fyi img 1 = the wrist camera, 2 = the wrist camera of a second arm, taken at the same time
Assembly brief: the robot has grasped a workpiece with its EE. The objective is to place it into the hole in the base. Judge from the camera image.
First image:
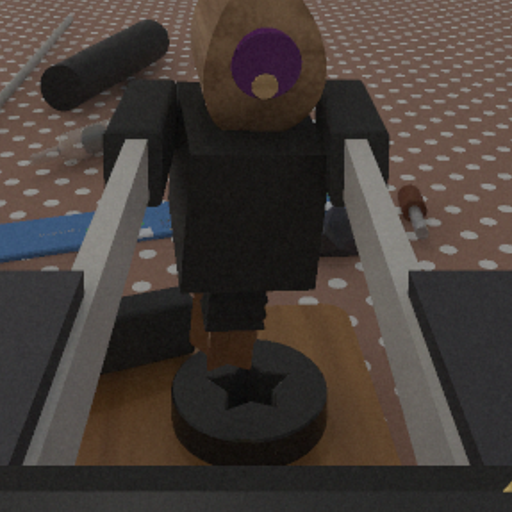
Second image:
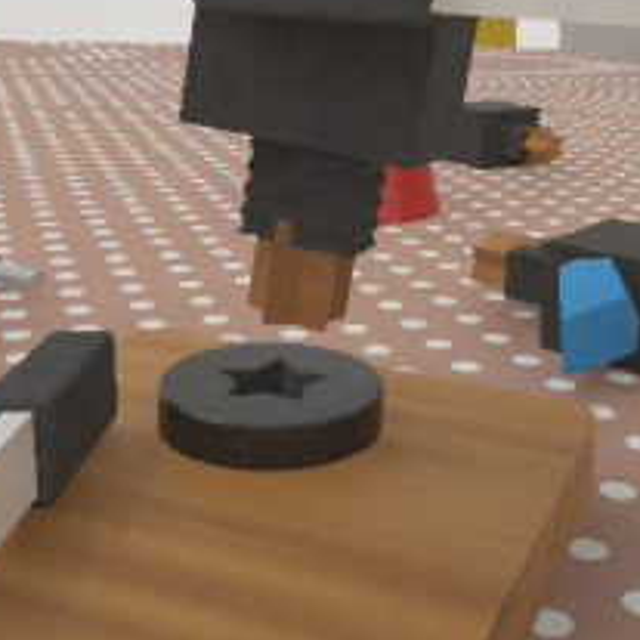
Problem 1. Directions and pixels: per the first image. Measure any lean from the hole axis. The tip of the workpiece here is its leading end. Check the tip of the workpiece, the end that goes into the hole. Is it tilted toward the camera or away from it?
Away from it
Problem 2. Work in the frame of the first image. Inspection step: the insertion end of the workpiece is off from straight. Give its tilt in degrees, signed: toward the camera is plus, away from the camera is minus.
-6°
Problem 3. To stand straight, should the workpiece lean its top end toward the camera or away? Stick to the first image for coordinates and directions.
away
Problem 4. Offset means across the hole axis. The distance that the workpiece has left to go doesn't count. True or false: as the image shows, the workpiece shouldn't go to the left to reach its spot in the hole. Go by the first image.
True
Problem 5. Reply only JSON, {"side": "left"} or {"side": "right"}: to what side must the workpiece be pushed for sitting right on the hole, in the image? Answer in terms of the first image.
{"side": "right"}
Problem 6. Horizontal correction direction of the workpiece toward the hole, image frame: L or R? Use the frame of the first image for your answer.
R
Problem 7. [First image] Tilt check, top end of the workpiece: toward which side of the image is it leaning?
Right
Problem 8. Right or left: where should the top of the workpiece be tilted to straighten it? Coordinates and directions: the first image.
left
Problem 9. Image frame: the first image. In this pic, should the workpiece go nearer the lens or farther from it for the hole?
Farther
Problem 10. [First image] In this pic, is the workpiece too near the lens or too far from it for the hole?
Too near
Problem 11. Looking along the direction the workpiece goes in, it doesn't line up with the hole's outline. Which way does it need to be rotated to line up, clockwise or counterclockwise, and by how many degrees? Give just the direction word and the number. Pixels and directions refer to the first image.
clockwise 5
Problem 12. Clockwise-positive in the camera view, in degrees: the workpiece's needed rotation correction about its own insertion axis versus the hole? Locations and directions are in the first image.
5°
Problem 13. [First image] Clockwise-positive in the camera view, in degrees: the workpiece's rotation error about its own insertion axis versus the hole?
-5°
